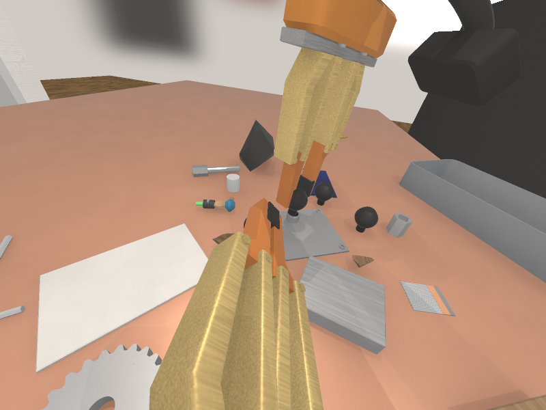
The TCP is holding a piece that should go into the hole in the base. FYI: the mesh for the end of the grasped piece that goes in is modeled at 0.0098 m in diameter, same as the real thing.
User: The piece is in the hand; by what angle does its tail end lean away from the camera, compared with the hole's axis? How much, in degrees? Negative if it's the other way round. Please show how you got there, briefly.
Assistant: If it were straight, the piece would be seen about 52° from end-on
It's seen about 52° from end-on
Its tail end leans 52 - 52 = 0°
Answer: 0
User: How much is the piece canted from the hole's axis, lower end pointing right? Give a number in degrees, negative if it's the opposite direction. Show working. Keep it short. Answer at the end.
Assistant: Lower end at (291,212)
20 mm back along its center line: (296,198)
If it were straight, that would be at (295,198)
The difference has a component of 1.4 px right
At about 0.96 px/mm, that's 1.4 / 0.96 = 1.5 mm
Its tail end leans asin(1.5 / 20) = 4° that way, so its lower end points left
Answer: -4
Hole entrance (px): (293,213)
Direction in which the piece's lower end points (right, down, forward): [-0.18, 0.77, 0.61]
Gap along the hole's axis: 2.9 mm
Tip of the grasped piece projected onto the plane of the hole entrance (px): (291,214)
